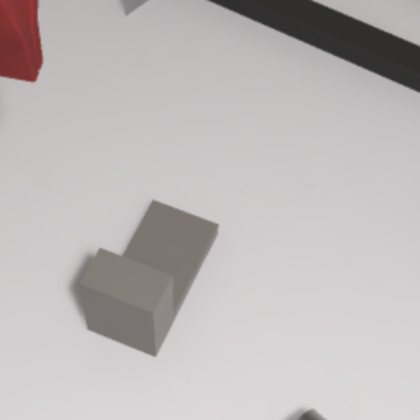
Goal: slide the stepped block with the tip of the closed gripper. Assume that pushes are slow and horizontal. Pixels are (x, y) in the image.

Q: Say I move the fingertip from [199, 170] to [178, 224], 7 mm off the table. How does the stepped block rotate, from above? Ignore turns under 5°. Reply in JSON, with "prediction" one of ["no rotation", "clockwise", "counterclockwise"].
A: {"prediction": "no rotation"}
